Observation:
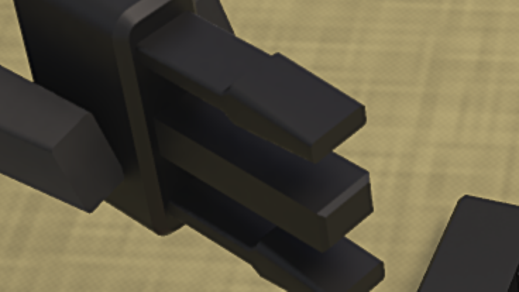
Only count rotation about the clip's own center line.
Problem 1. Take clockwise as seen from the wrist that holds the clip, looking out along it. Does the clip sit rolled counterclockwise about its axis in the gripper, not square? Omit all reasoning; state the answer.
Yes

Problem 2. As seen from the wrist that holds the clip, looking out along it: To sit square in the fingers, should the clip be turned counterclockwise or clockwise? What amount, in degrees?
Clockwise, 13°

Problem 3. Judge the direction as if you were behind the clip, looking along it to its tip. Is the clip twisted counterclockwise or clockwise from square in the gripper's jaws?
Counterclockwise

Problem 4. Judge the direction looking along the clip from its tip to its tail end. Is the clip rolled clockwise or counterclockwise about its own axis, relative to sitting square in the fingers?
Clockwise
